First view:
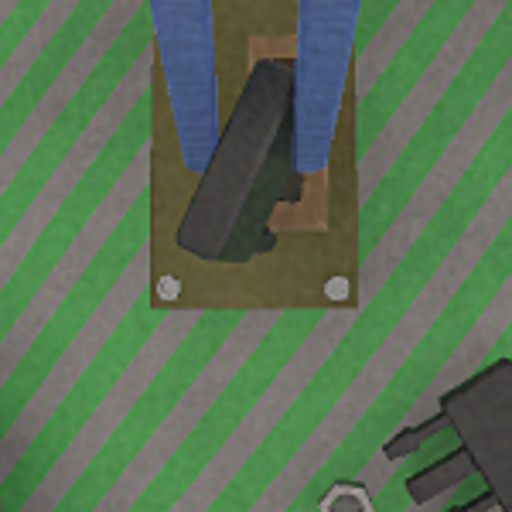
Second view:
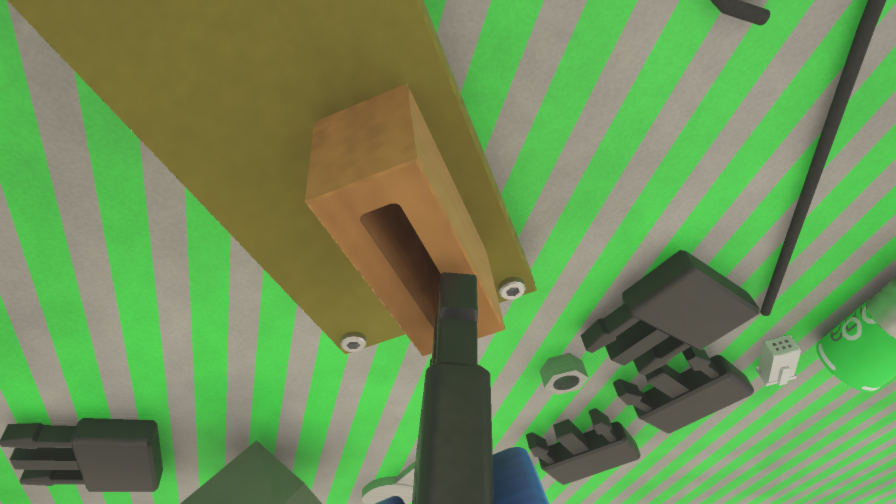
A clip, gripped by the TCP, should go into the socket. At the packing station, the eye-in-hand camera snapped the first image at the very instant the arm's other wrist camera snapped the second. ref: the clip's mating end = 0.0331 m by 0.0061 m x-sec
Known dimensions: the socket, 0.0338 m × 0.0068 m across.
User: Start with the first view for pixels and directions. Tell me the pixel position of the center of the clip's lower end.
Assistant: x=288, y=185

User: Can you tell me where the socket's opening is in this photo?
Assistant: x=286, y=128

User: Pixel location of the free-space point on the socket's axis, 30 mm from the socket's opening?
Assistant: x=274, y=100

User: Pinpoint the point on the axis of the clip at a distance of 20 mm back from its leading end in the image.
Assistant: x=266, y=173

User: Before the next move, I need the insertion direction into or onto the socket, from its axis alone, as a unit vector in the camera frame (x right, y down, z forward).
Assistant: [0.13, 0.10, 0.99]

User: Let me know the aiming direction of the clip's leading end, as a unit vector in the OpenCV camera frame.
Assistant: [0.28, 0.11, 0.95]

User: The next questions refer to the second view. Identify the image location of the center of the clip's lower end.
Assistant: x=450, y=325

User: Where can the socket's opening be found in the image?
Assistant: x=420, y=276

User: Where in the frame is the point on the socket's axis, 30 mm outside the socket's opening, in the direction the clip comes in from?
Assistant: x=439, y=442

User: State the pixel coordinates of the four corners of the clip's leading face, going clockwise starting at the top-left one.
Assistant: x=441, y=271, x=477, y=274, x=458, y=368, x=429, y=366

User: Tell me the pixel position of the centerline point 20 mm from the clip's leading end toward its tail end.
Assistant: x=447, y=427

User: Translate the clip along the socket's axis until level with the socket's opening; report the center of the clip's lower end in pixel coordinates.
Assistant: x=449, y=318

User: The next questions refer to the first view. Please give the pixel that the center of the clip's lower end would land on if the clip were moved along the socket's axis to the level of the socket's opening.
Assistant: x=289, y=186

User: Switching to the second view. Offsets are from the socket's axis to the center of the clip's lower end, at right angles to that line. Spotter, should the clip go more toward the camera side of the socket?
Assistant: Yes

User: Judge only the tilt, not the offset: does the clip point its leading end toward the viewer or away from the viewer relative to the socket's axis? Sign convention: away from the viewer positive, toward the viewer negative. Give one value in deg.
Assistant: -1

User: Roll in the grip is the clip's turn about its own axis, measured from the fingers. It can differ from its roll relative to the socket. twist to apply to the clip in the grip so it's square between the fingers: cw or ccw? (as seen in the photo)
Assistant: ccw

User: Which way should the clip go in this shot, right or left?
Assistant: It should go left.

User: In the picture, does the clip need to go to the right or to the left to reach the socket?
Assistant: It needs to go to the left.

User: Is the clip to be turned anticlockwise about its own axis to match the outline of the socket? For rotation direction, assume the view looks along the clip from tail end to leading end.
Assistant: yes

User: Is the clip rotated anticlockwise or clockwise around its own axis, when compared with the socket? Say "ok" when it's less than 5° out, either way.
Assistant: clockwise
